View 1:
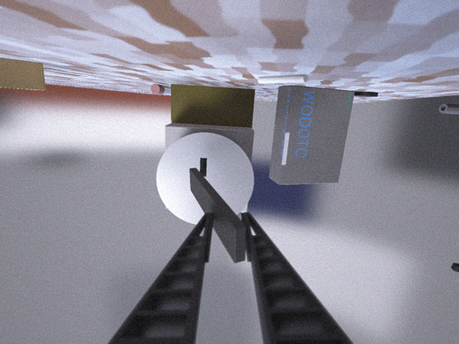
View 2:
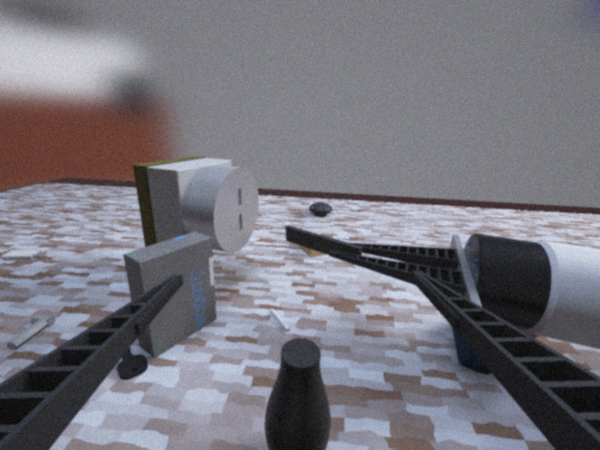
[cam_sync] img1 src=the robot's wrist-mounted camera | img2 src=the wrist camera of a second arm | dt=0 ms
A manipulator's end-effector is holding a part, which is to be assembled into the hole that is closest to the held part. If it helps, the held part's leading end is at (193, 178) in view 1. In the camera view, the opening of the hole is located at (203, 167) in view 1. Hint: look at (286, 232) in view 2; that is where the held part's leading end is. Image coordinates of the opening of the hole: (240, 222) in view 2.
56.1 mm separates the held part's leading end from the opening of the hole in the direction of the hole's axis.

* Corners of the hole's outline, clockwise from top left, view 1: (200, 157), (207, 158), (206, 176), (199, 176)
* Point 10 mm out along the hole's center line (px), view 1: (202, 169)
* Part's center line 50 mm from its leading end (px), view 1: (212, 206)
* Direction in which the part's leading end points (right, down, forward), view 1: [-0.35, -0.28, 0.89]
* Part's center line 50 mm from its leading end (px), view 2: (324, 244)
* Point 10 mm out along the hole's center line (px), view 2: (248, 223)
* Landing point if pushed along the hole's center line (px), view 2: (242, 225)
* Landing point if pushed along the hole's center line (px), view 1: (200, 162)
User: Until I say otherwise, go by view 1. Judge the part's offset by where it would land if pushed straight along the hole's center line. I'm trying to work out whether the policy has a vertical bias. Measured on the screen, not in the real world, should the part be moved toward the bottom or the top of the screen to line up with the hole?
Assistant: Bottom
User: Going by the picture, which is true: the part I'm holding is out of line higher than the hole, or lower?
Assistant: higher
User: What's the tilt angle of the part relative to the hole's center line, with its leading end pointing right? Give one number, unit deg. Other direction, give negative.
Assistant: -20
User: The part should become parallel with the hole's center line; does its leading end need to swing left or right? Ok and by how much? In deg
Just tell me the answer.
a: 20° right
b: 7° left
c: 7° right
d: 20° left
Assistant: a
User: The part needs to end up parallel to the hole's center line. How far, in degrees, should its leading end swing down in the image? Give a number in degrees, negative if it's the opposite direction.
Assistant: 2
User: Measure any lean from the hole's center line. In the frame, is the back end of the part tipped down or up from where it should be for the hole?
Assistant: down
